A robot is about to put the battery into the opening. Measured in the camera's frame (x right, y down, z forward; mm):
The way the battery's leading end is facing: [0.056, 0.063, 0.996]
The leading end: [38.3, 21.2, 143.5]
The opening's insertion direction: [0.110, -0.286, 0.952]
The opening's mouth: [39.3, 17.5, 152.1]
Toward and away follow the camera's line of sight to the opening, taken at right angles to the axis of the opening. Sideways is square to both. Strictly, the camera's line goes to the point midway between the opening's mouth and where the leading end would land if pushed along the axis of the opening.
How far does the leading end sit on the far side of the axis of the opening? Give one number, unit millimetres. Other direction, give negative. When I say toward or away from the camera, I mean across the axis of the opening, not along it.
1.0
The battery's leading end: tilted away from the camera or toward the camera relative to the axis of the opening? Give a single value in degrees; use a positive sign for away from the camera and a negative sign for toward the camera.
18
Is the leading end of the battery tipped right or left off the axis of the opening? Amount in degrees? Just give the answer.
Left, 10 degrees
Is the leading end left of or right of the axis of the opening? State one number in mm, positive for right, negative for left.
-0.4
